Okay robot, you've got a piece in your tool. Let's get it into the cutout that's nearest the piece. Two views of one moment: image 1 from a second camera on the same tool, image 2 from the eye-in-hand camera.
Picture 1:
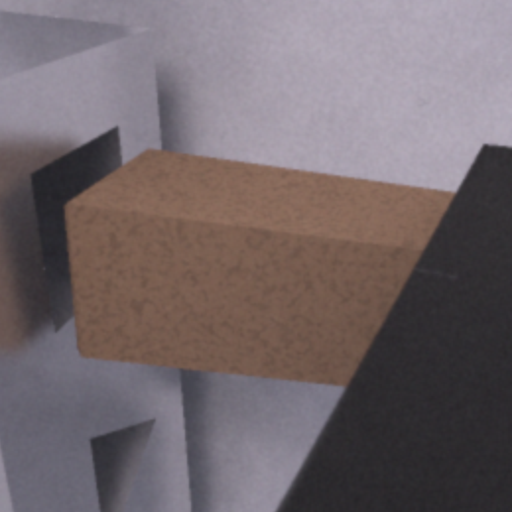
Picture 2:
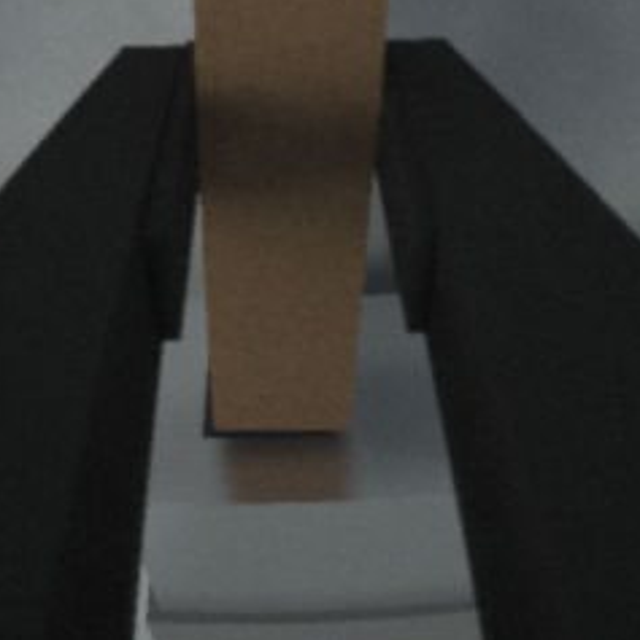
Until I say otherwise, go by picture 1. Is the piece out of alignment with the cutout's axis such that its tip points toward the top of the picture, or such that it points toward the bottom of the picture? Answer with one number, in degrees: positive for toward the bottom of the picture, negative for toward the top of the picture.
-2.4

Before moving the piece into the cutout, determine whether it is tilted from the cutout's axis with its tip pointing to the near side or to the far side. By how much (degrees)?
1.1 degrees to the near side

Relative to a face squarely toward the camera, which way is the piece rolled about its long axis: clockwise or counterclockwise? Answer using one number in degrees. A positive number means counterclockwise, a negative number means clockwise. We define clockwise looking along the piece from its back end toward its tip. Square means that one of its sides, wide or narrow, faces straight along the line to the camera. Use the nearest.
28.3

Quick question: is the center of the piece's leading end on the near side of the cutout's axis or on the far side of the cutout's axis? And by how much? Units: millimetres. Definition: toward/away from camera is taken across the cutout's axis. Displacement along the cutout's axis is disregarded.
0.4 mm to the near side

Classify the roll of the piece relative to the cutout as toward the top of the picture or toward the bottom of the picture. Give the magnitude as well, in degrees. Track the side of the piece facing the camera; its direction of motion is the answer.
0.4 degrees down

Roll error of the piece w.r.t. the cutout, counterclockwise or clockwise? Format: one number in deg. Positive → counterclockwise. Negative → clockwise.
0.4
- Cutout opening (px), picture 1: (88, 223)
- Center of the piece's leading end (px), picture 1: (110, 246)
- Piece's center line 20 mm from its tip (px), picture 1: (283, 268)
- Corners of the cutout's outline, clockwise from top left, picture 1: (30, 174), (118, 125), (132, 261), (54, 333)
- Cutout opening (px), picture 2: (268, 390)
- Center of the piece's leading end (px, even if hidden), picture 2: (280, 384)
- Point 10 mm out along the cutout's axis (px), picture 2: (264, 345)
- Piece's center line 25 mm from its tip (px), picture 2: (282, 258)
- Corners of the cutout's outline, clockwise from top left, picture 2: (209, 347), (327, 345), (334, 436), (201, 438)
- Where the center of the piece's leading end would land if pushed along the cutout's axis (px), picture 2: (281, 397)
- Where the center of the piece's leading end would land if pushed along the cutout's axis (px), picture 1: (84, 243)

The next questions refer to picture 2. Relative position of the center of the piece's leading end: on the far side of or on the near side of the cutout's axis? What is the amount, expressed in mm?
1.6 mm to the near side
